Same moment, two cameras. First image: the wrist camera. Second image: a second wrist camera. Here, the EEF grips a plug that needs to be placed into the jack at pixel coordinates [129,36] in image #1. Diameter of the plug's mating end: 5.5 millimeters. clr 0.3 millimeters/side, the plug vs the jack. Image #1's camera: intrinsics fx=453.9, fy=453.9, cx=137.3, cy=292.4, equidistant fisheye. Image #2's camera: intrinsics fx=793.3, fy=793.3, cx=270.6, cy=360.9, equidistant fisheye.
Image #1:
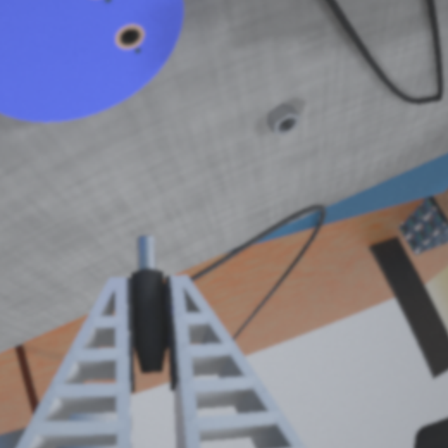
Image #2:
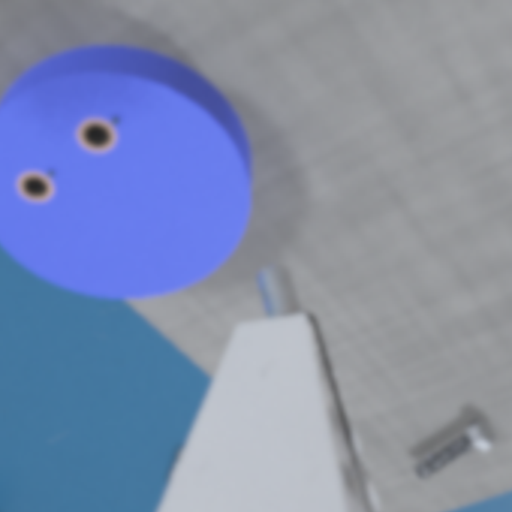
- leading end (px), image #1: [145, 236]
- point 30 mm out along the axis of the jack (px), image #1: [169, 103]
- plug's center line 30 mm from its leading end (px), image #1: [150, 342]
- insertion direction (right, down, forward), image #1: [-0.32, -0.87, 0.37]
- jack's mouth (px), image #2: [96, 135]
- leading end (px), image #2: [272, 271]
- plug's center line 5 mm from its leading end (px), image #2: [279, 296]
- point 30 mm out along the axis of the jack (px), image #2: [67, 224]
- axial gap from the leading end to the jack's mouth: 43.2 mm
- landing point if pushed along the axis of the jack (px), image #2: [275, 131]
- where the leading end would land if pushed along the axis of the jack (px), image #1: [102, 131]
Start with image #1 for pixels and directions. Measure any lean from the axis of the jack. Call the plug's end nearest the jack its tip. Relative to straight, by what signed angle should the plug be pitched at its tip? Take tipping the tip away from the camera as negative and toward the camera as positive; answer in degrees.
-5°
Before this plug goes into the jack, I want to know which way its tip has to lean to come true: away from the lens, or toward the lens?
Away from the lens
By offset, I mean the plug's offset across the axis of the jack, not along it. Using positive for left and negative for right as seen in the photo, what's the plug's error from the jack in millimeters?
+20.1 mm
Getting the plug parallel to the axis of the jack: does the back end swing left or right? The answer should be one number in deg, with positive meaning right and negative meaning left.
+19
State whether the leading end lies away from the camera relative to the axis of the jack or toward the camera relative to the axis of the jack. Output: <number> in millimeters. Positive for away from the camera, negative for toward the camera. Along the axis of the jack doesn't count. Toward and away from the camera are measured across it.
+31.6
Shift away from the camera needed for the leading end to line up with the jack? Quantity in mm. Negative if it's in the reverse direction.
-31.6
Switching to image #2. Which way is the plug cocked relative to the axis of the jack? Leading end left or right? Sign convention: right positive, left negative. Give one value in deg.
-17
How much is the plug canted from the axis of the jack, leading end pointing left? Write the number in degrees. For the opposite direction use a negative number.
+17
